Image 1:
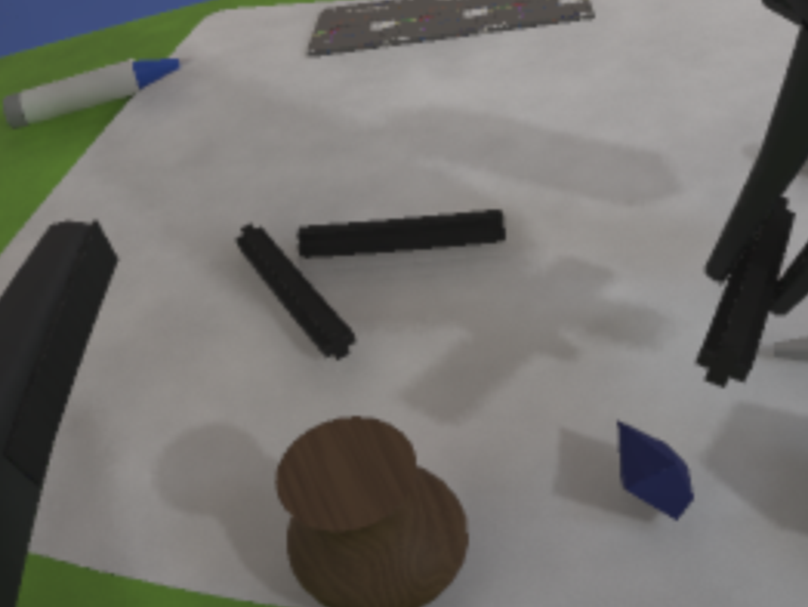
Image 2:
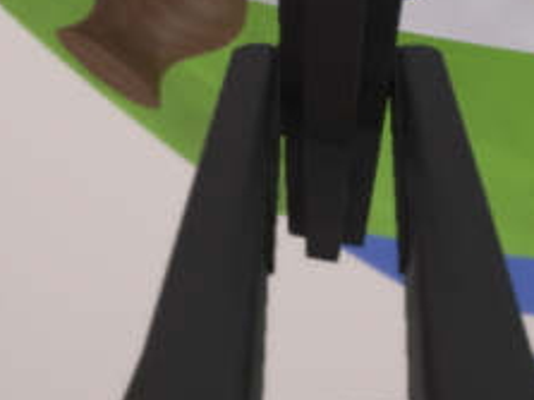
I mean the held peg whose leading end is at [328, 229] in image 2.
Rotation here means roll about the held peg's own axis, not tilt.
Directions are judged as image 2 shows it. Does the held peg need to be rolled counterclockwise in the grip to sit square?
Yes
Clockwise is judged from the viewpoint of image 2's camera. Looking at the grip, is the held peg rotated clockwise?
Yes
